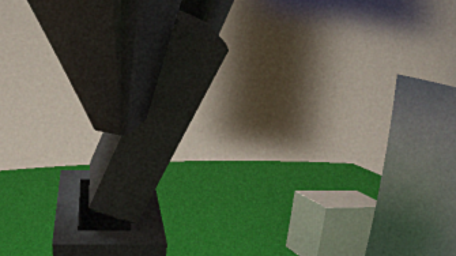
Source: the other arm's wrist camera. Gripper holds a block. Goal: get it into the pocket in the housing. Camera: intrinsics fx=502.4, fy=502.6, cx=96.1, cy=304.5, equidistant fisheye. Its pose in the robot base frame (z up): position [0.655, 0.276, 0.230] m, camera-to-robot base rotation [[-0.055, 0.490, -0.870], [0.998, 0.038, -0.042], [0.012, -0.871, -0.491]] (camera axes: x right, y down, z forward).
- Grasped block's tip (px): (110, 193)
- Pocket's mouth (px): (107, 202)
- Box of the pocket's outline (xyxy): [77, 179, 140, 230]
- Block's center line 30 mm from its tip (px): (178, 53)
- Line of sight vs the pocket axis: 60°
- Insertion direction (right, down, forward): [0.00, 0.74, 0.67]
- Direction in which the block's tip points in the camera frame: [-0.36, 0.68, 0.64]
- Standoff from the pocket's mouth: 2.3 mm
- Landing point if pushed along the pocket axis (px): (110, 203)
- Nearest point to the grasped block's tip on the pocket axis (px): (108, 192)
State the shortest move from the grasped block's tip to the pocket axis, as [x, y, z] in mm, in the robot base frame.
[-0.5, -0.5, 0.1]
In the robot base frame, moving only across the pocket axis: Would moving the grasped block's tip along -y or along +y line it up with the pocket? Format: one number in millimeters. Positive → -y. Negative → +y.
+0.5
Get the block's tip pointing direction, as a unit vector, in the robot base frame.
[-0.21, -0.36, -0.91]
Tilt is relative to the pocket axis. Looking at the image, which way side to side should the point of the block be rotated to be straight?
Right
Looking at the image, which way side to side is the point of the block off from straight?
Left
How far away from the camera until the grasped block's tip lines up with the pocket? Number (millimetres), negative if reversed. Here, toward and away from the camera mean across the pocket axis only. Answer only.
+0.5
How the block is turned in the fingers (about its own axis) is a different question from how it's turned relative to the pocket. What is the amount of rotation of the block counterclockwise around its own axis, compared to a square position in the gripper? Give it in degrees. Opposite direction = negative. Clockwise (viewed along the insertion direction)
+26
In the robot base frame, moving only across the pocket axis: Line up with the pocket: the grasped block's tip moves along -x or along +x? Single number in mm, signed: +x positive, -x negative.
-0.5
